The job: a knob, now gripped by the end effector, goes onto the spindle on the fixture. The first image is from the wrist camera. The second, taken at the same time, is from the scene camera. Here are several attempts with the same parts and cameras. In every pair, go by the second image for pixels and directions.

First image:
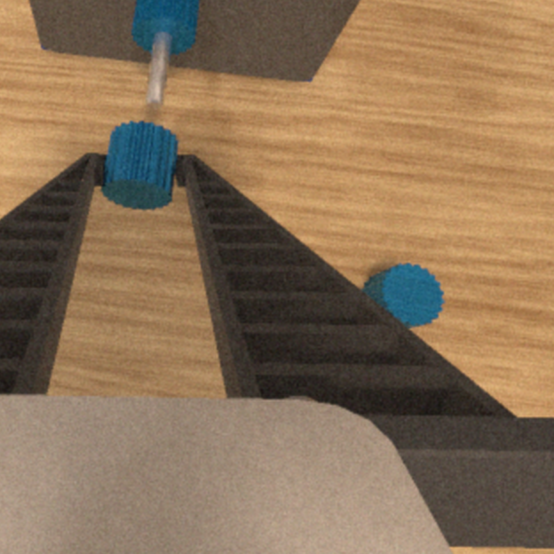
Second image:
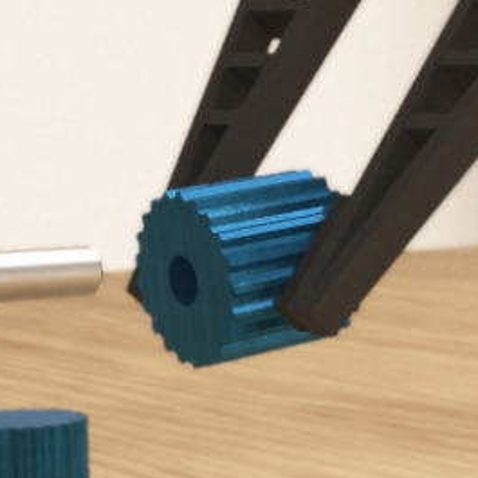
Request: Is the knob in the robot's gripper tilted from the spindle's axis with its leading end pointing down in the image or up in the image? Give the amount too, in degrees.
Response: Down, 6 degrees
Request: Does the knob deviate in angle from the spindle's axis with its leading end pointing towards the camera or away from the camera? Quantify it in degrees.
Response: Away, 1 degree
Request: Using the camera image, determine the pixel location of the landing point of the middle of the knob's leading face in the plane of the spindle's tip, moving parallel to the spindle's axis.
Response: (100, 286)

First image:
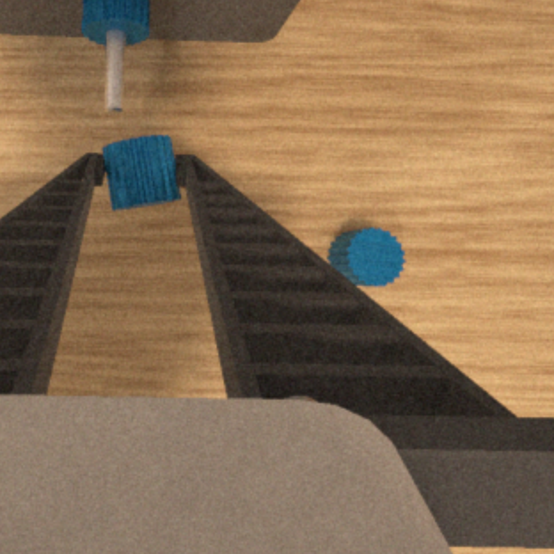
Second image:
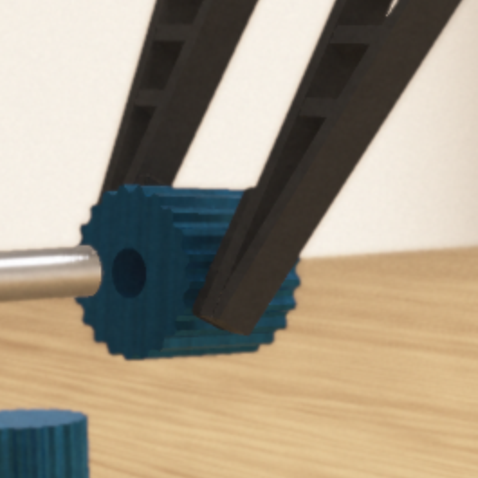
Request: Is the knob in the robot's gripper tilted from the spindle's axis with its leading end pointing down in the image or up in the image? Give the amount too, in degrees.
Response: Up, 2 degrees
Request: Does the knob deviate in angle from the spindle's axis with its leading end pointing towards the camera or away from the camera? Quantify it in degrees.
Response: Towards, 11 degrees
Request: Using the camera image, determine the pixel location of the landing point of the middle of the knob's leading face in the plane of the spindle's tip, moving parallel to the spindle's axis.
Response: (62, 277)

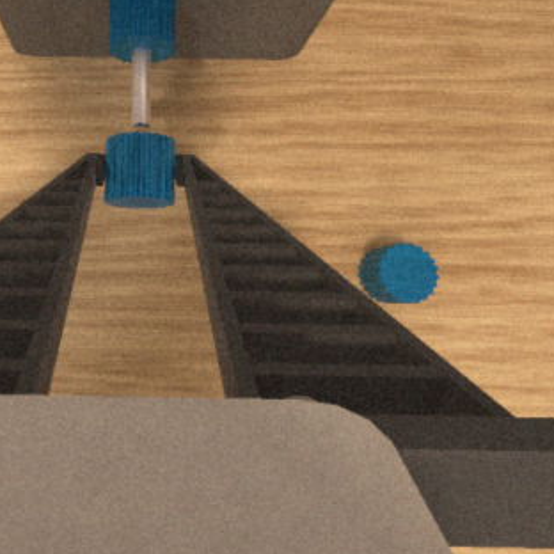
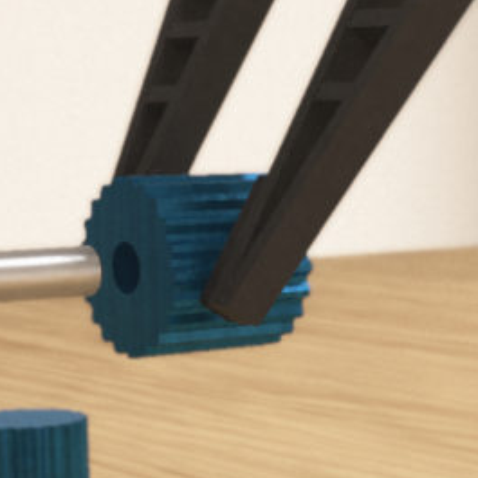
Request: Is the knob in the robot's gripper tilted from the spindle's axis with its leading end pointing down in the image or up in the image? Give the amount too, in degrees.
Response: 0 degrees
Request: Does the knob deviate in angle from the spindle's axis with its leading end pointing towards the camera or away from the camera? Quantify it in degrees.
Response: 0 degrees
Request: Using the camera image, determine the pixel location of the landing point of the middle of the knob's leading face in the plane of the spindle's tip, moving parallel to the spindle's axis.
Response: (93, 270)

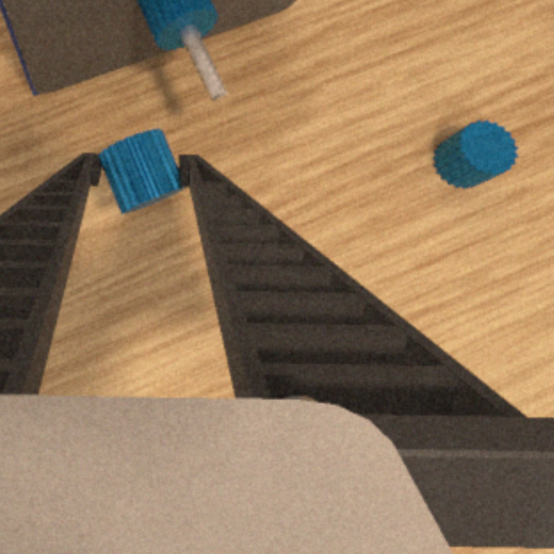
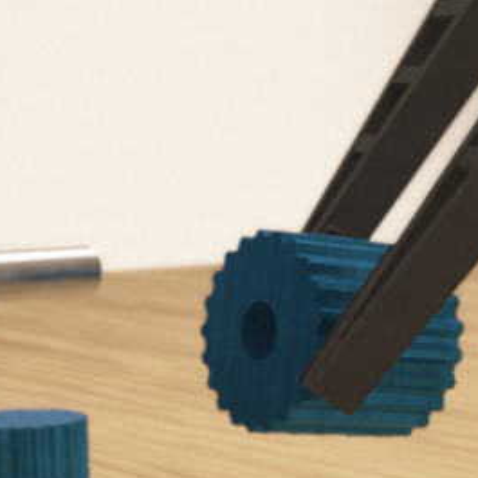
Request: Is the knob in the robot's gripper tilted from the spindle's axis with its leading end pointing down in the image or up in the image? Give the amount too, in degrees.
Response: Up, 8 degrees
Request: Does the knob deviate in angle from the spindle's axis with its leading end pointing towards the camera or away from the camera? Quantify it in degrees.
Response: Towards, 2 degrees
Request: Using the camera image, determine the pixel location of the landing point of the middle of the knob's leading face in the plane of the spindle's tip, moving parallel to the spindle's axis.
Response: (245, 332)

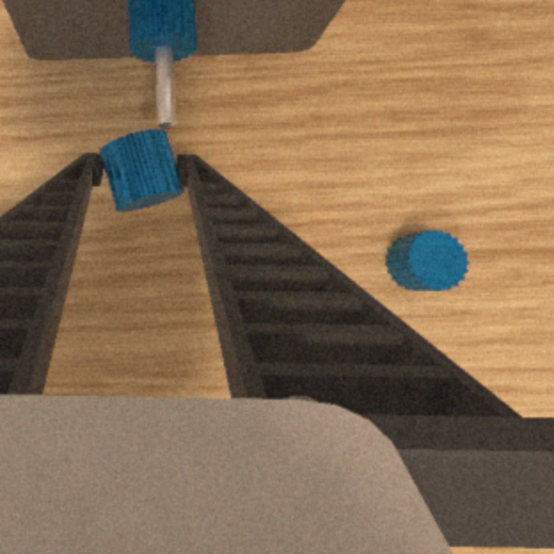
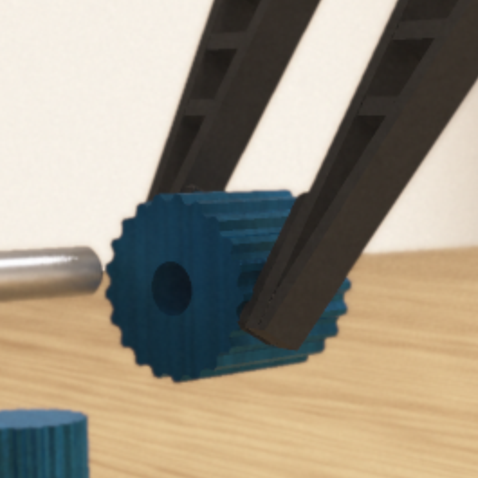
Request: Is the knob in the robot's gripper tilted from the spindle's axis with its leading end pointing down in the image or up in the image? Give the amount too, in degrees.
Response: Down, 1 degree
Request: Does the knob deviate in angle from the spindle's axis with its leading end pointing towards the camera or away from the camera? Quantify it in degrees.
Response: Towards, 14 degrees
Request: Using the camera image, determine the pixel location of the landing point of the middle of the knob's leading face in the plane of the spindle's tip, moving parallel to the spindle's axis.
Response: (142, 291)
